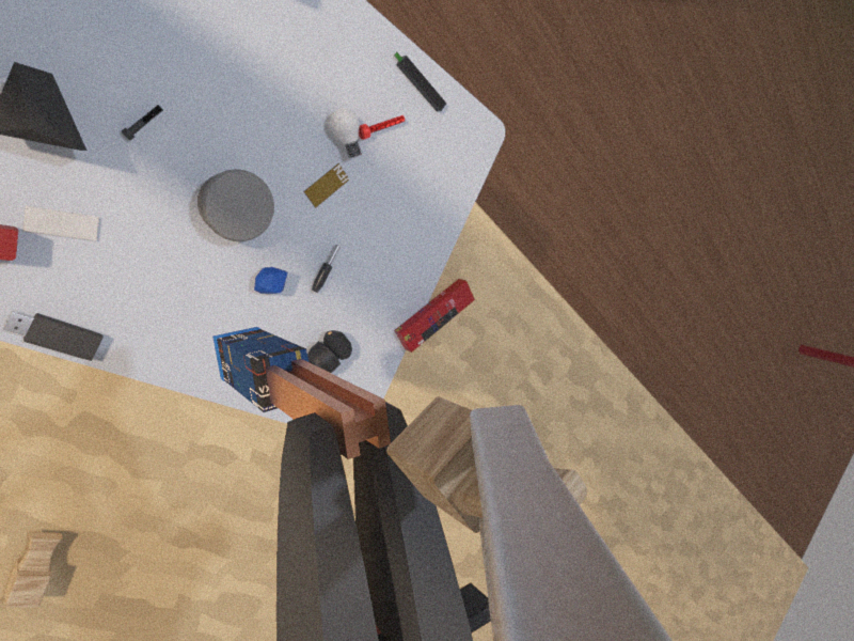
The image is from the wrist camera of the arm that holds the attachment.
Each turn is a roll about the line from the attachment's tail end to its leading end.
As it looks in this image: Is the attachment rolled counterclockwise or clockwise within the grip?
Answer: counterclockwise
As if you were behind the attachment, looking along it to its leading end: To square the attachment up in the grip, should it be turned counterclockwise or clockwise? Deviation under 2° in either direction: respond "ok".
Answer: clockwise
